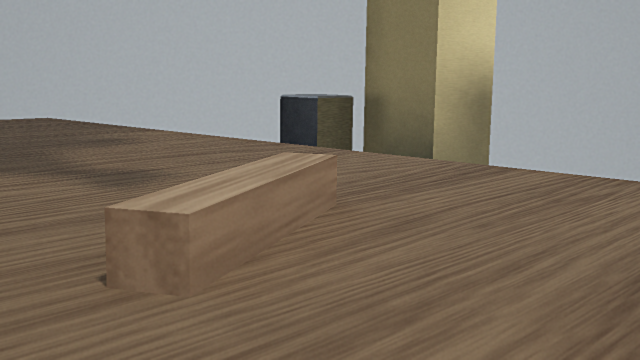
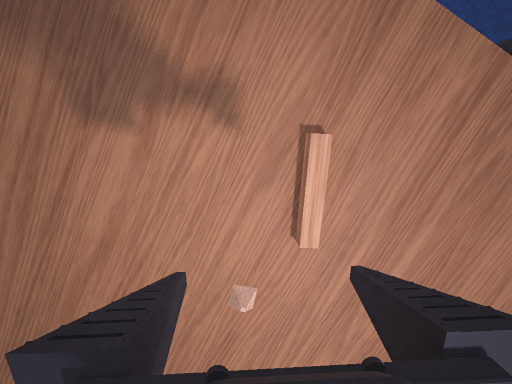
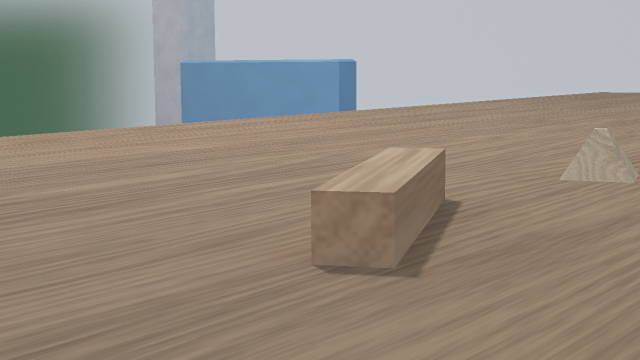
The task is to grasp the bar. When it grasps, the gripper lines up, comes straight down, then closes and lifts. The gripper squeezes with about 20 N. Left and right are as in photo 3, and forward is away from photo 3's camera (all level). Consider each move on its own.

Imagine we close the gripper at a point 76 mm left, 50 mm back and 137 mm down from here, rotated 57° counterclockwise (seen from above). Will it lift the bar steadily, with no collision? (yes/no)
no

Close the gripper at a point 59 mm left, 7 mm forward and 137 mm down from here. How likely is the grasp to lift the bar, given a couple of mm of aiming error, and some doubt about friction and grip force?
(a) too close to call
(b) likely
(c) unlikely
b

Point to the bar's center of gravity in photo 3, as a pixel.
(391, 195)

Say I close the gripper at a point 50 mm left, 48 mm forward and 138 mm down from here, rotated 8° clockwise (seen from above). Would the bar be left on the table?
No.

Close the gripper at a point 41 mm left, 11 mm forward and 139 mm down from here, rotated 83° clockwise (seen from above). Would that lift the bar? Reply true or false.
false

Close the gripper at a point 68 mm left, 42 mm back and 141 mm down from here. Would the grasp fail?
No.

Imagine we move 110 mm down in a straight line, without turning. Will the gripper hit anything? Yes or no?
No

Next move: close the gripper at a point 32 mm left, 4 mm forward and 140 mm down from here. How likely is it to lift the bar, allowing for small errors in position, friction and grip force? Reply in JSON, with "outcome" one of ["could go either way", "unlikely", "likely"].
{"outcome": "could go either way"}

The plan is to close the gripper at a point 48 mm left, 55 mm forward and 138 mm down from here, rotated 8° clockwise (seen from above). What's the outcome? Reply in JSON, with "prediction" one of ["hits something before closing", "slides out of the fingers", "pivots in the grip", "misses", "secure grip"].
{"prediction": "secure grip"}
